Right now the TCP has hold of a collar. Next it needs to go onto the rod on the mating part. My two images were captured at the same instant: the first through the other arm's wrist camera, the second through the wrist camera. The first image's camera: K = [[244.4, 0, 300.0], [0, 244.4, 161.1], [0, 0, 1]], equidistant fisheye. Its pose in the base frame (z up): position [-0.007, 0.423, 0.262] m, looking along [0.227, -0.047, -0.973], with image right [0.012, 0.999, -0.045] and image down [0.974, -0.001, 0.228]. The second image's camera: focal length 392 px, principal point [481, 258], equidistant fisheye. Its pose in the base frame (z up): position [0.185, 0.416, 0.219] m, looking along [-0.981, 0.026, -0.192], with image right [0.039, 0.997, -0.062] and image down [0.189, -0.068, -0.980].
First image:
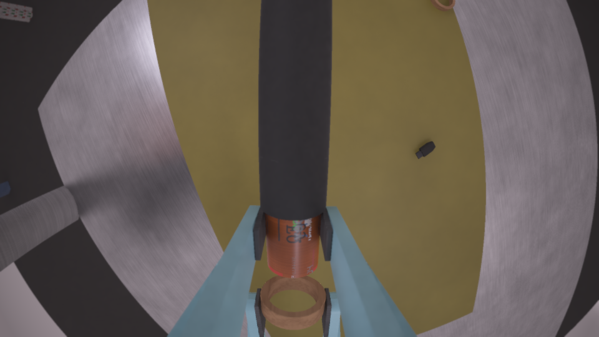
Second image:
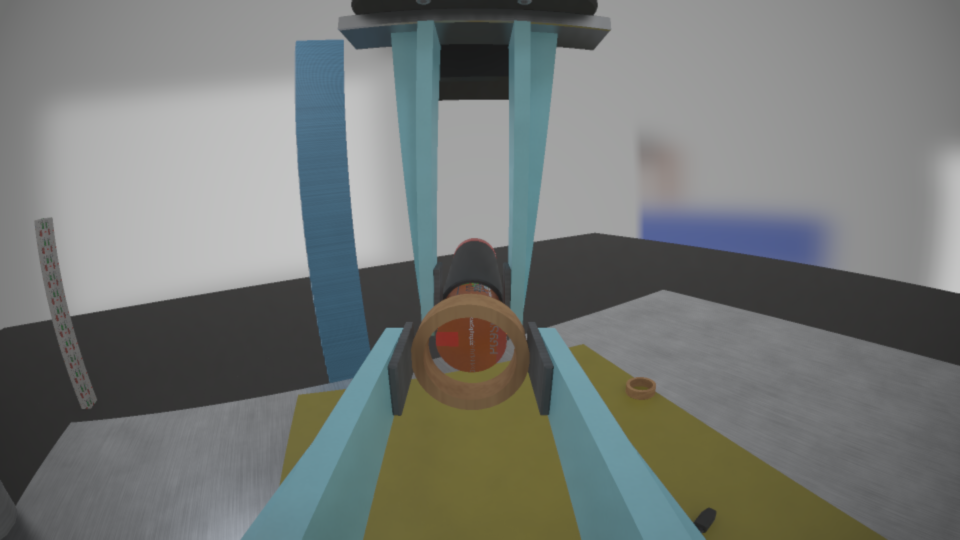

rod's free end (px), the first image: [292, 261]
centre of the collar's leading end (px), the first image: [293, 293]
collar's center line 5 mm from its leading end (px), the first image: [292, 299]
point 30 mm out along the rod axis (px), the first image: [292, 303]
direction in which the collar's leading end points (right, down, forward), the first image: [0.05, -0.97, -0.24]
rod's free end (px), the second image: [471, 341]
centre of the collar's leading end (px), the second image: [471, 345]
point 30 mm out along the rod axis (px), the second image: [469, 387]
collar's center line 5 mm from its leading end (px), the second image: [470, 353]
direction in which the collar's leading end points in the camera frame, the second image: [0.02, -0.21, 0.98]
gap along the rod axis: 15.9 mm
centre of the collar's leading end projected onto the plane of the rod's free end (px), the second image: [472, 325]
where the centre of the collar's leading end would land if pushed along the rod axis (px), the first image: [293, 269]
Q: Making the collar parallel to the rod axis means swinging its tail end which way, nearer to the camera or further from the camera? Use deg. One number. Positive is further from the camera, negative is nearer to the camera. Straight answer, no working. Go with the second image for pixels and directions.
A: 0.0
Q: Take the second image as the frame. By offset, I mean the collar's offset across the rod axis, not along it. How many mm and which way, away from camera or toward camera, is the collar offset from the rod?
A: 5.7 mm toward the camera.
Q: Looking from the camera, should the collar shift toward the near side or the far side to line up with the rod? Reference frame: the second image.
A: Far side
